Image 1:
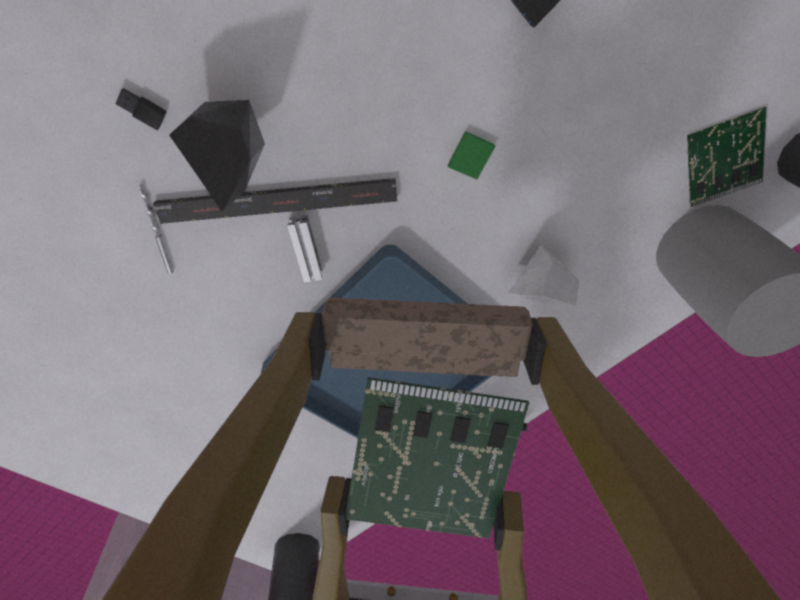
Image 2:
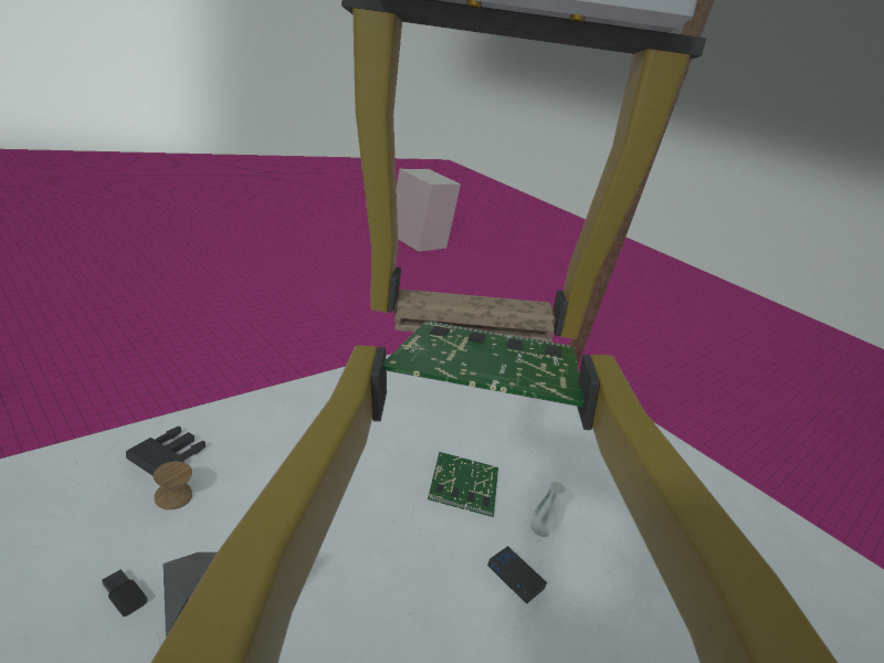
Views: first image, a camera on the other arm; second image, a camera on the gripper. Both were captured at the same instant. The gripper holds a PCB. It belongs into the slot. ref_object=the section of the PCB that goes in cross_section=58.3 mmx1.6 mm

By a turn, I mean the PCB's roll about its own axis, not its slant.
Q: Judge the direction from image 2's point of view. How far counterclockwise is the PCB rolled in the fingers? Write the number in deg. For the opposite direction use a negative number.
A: -5.8
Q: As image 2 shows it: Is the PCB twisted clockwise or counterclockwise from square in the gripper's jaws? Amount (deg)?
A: clockwise, 5.8°
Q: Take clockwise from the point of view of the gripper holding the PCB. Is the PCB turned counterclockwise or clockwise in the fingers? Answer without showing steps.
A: clockwise
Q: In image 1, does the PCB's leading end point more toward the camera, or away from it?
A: toward
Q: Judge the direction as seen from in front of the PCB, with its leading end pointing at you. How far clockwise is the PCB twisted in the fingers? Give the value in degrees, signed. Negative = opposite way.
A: -5.8
